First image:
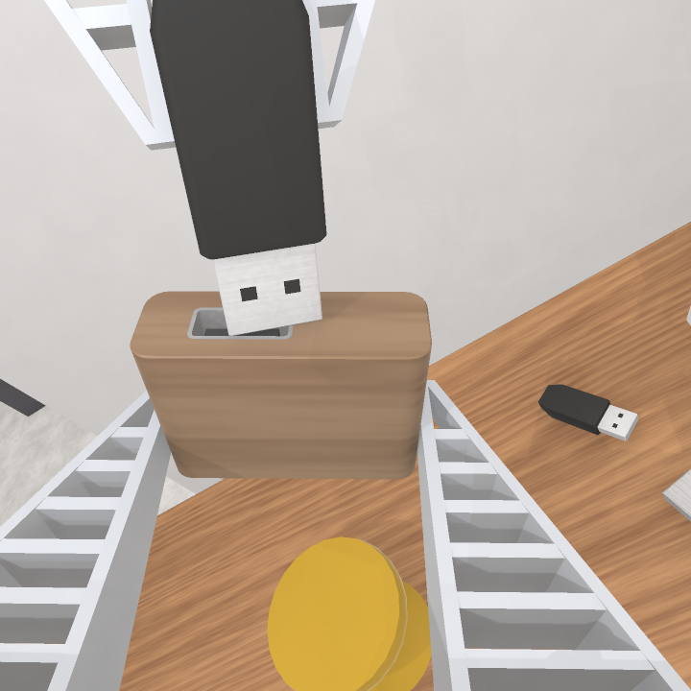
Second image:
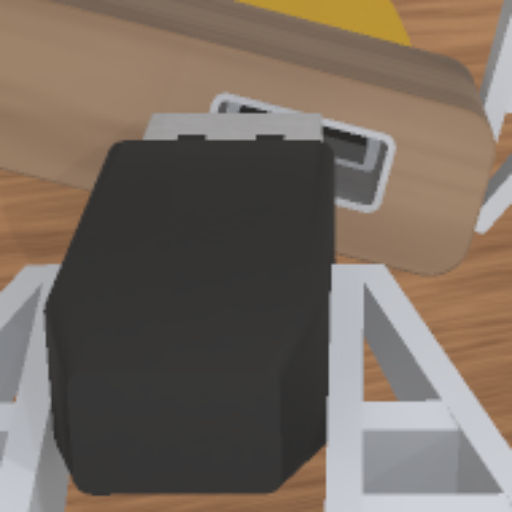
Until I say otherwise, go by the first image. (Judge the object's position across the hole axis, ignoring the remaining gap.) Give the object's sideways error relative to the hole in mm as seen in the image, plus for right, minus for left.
+4.2 mm
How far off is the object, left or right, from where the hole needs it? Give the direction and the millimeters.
4.2 mm right
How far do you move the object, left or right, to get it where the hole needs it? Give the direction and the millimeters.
4.2 mm left
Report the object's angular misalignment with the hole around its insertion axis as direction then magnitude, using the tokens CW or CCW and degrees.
CCW 15
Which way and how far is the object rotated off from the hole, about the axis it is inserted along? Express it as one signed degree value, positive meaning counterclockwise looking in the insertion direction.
+15°
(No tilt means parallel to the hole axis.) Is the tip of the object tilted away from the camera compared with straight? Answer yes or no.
no
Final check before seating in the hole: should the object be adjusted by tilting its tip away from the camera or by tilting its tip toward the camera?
It should be adjusted by tilting its tip 10° away from the camera.
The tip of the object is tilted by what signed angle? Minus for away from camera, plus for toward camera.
+10°
